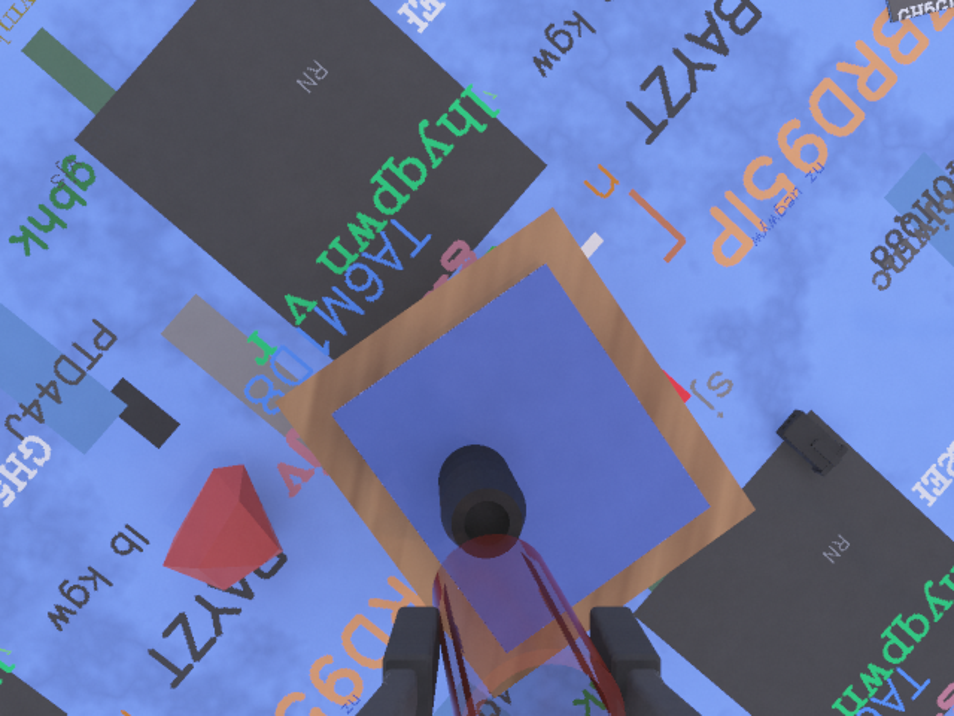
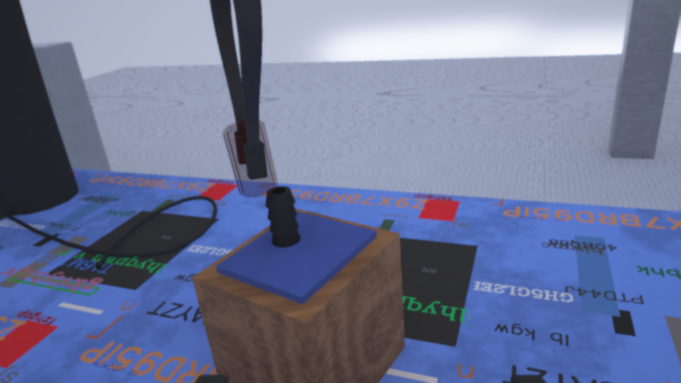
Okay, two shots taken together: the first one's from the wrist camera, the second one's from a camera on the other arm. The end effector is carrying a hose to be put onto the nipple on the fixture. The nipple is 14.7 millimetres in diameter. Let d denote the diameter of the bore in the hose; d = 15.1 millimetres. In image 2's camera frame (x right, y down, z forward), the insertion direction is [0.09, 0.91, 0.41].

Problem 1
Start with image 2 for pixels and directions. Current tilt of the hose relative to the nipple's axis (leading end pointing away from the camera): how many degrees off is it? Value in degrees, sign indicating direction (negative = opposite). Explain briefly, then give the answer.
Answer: Leading end at (258, 187)
30 mm back along its center line: (243, 129)
If it were straight, that would be at (247, 126)
The difference has a component of 1.8 px towards the camera
At about 0.63 px/mm, that's 1.8 / 0.63 = 2.9 mm
Its tail end leans asin(2.9 / 30) = 6° that way, so its leading end points away from the camera
Answer: +6

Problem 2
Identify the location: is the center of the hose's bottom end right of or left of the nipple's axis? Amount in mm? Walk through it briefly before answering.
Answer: Leading end at (258, 187), nipple at (278, 190)
Gap along the axis ≈ 4.3 mm
Pushed straight on, it lands at (259, 195)
Its miss has a component of 19.0 px left
Scale that way ≈ 2.11 px/mm
Offset = 19.0 / 2.11 = 9.0 mm
Answer: Left, 9.0 mm

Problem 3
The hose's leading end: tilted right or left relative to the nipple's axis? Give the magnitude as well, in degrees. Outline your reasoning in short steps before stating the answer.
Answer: Leading end at (258, 187)
30 mm back along its center line: (243, 129)
If it were straight, that would be at (247, 126)
The difference has a component of 4.1 px left
At about 2.28 px/mm, that's 4.1 / 2.28 = 1.8 mm
Its tail end leans asin(1.8 / 30) = 3° that way, so its leading end points right
Answer: Right, 3°

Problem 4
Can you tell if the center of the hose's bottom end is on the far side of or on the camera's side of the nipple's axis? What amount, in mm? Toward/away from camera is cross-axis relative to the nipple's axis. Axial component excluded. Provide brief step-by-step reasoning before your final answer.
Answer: Image 2: leading end at (258, 187), nipple at (278, 190)
Image 1: leading end at (491, 590), nipple at (487, 523)
Let g be the gap along the axis, d the offset away from image 2's camera, and s the offset to the right in image 2
s ≈ -9.0 mm
In image 2 it looks 3.1 mm out along the axis: 0.92 g + 0.4 d + 0.01 s = 3.1
In image 1 it looks -2.1 mm across the axis (right is positive): -0.91 d + 0.42 s = -2.1
Solving: g = 4.3 mm, d = -1.8 mm
Answer: Camera's side, 1.8 mm

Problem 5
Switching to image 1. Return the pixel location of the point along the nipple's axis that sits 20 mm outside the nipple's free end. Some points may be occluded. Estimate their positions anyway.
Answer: (500, 572)

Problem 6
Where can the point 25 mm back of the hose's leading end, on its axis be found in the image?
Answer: (530, 695)

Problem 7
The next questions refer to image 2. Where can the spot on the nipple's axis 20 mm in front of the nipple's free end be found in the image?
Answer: (272, 152)

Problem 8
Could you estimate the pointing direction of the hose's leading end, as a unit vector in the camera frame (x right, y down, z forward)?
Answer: [0.13, 0.85, 0.50]

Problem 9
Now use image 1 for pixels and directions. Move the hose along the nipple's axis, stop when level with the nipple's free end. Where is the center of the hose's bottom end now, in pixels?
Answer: (489, 579)

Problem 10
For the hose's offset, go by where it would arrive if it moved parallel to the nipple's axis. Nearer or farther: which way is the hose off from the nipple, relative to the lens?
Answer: Farther

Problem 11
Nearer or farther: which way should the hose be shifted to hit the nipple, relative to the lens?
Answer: Nearer
